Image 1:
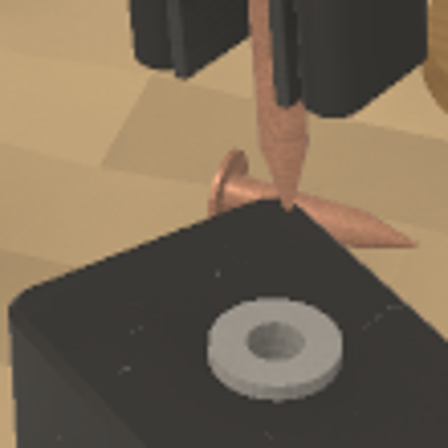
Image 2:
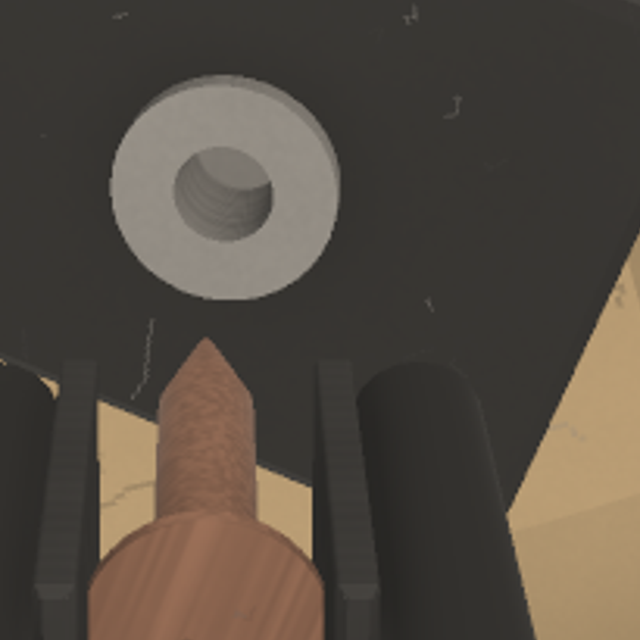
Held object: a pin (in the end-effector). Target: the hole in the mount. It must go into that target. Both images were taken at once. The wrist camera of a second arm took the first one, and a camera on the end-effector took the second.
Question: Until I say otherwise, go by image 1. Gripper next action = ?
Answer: Tilt the pin's rear end 6° right and 7° closer to the camera, pivoting on its leading end. Shift the pin 0.8 mm left and 3.7 mm closer to the camera. Then guide it straight in.
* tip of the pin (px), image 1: [288, 208]
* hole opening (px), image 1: [275, 341]
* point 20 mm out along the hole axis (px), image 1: [281, 211]
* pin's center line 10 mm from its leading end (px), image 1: [283, 134]
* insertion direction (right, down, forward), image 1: [-0.04, 0.70, 0.71]
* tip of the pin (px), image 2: [206, 344]
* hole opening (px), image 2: [223, 194]
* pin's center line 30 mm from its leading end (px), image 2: [206, 611]
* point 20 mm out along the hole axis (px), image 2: [178, 307]
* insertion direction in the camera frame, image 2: [0.15, -0.26, 0.95]
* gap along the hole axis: 17.6 mm
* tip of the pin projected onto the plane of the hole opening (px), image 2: [242, 241]
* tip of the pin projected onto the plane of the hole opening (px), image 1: [282, 322]
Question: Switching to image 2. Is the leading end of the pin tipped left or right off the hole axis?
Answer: left
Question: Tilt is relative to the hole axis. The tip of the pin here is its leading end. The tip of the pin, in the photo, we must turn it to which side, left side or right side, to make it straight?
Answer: right
